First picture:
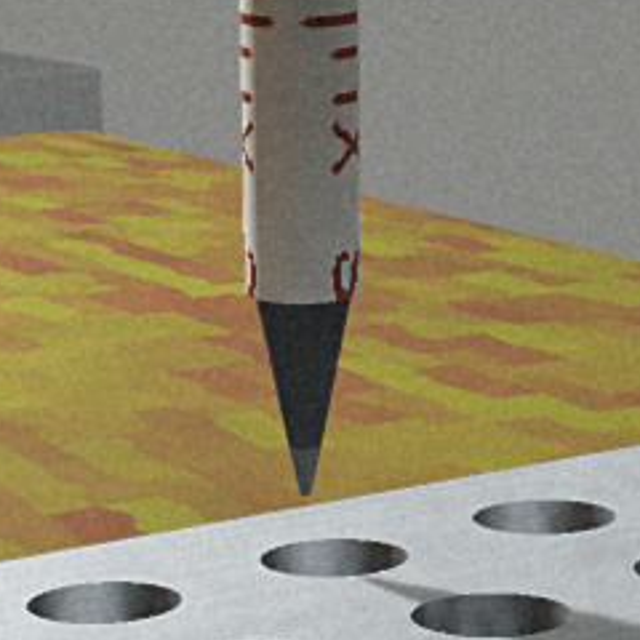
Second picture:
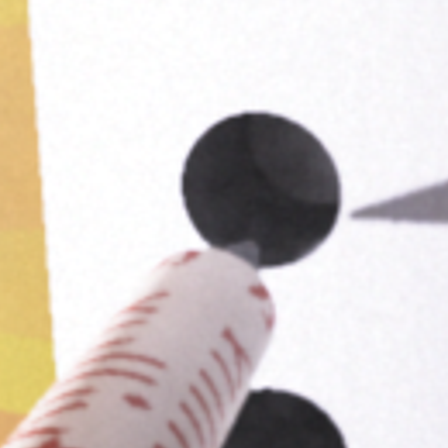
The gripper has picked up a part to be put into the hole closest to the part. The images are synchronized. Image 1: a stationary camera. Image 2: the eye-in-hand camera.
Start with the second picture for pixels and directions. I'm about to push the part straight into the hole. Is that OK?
No. Tilt the part's back end 3° left, pivoting on its leading end. Shift the part 4 mm up in the image. Then slide it straight in.

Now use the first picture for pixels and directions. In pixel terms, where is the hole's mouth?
[334, 557]

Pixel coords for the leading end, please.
[305, 494]

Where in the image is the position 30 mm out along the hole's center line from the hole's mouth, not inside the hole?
[327, 291]

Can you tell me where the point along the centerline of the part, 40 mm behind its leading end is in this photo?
[301, 130]

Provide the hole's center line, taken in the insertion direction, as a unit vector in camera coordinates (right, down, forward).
[0.04, 0.95, 0.31]

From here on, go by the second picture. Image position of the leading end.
[249, 247]

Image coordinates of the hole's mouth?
[261, 191]

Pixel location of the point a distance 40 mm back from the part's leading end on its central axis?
[162, 382]

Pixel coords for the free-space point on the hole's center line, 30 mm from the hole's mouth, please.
[183, 264]

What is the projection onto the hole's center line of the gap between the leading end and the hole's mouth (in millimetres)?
8 mm

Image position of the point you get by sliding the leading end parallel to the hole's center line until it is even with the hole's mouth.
[267, 228]

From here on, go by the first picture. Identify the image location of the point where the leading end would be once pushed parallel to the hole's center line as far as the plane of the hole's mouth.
[307, 564]

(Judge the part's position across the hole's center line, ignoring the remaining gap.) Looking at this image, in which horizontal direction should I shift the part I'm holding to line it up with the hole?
To the right.

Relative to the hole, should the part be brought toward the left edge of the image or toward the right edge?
It should be brought toward the right edge.
